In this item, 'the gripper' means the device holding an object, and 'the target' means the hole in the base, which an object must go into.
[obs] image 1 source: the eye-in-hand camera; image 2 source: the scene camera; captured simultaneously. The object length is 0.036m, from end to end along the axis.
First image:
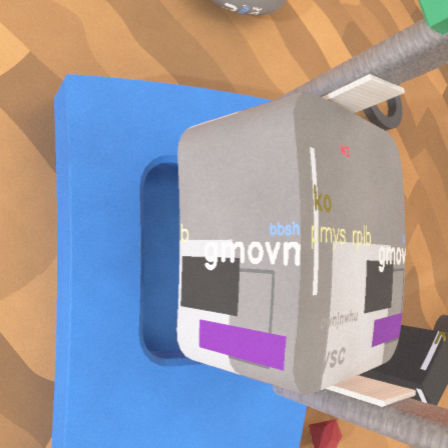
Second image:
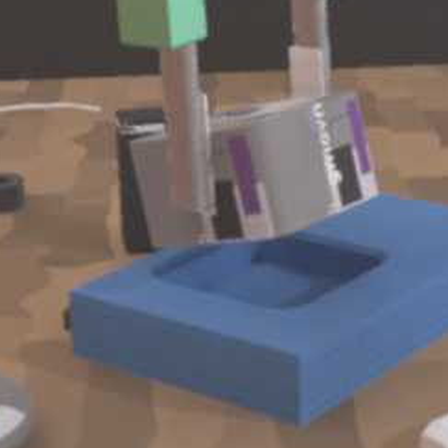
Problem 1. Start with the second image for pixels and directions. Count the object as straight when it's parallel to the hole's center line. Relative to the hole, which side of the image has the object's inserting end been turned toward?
Right
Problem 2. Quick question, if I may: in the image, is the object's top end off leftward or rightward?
It is off 11° leftward.
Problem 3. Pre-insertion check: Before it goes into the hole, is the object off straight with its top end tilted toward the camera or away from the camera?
Its top end is tilted 10° away from the camera.
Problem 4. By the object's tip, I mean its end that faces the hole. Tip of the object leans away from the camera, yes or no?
No
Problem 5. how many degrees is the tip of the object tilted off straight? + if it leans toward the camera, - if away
+10°
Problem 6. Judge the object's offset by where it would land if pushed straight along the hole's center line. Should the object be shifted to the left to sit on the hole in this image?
No
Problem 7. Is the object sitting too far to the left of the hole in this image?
Yes
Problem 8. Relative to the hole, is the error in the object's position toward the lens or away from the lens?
Toward the lens
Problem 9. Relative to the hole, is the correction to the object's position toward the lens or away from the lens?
Away from the lens
